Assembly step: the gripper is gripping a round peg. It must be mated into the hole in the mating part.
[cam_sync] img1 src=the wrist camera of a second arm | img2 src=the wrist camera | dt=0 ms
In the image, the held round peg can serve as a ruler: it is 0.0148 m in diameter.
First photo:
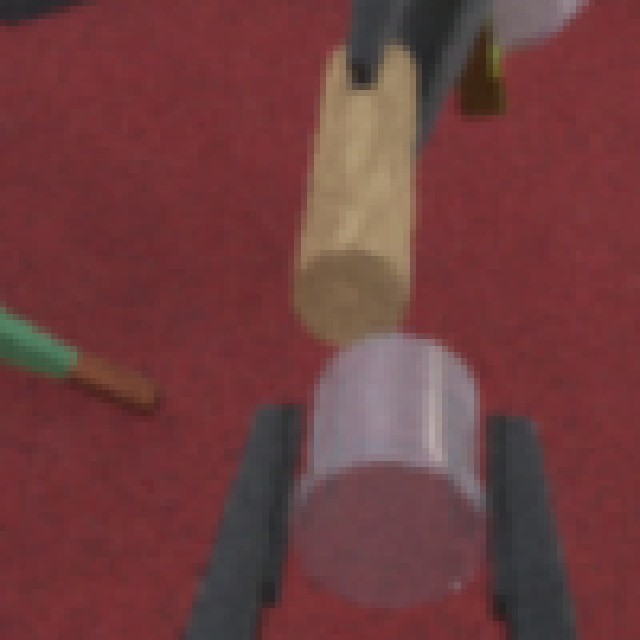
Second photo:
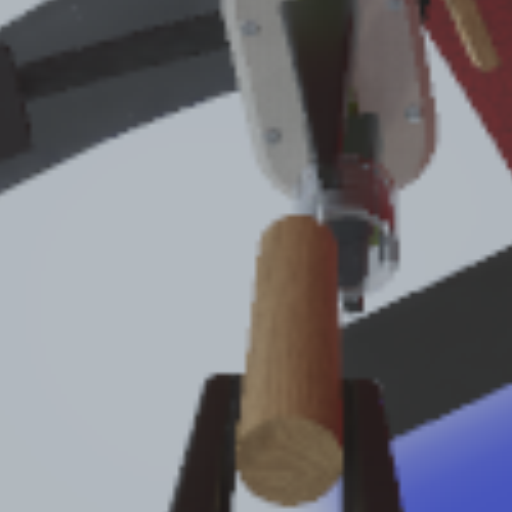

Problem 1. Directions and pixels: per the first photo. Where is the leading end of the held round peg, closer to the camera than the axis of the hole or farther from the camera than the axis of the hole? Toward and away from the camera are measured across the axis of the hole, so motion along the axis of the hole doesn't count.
closer
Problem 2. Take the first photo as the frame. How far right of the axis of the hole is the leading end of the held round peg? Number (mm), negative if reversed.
-7
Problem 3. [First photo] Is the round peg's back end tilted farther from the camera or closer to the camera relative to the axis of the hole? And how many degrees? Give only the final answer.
0°
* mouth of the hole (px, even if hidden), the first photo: x=396, y=399
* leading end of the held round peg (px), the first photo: x=350, y=298
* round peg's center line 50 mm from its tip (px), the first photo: x=366, y=132
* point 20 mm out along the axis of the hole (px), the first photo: x=400, y=316
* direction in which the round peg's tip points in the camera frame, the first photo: [-0.10, 0.53, -0.84]
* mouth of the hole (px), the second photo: x=348, y=254
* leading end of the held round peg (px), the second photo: x=297, y=251
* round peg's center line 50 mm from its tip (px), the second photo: x=292, y=384
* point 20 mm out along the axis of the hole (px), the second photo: x=350, y=299
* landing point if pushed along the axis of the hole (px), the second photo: x=298, y=231
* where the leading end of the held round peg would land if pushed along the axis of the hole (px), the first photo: x=346, y=338
